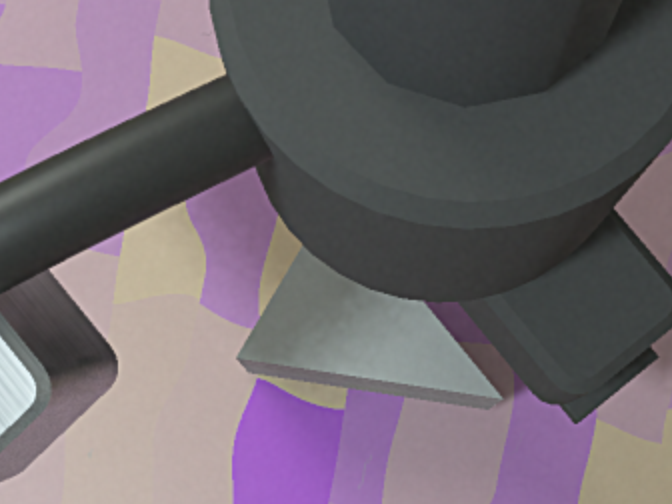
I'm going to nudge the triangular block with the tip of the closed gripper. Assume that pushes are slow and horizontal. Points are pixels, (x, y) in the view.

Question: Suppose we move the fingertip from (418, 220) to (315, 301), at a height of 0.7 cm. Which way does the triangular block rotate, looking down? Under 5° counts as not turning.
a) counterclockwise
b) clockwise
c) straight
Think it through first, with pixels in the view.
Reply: In the view, it goes mostly left.
The center of mass is at (357, 325). Projected to the push's height, it's at (357, 331).
The push's line passes above the center of mass.
Pushing left, above the center of mass, turns it counterclockwise.
Answer: a
